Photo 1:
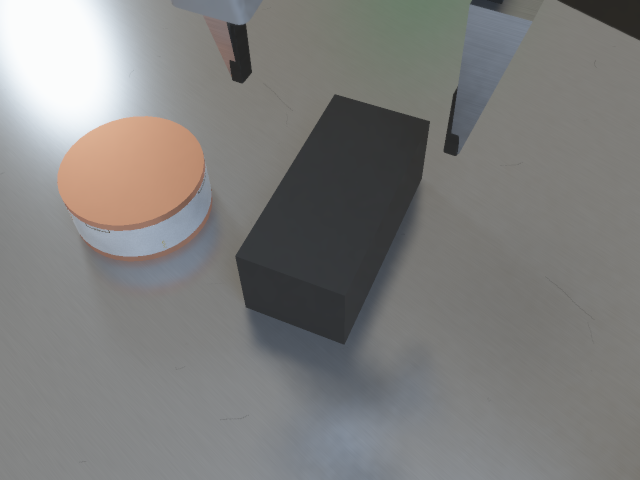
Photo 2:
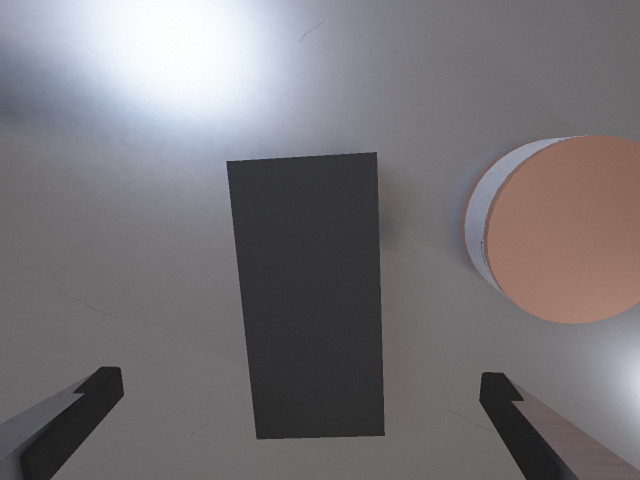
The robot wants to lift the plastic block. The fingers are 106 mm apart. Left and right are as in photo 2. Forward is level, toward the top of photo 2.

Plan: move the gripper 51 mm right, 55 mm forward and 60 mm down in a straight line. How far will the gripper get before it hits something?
About 84 mm
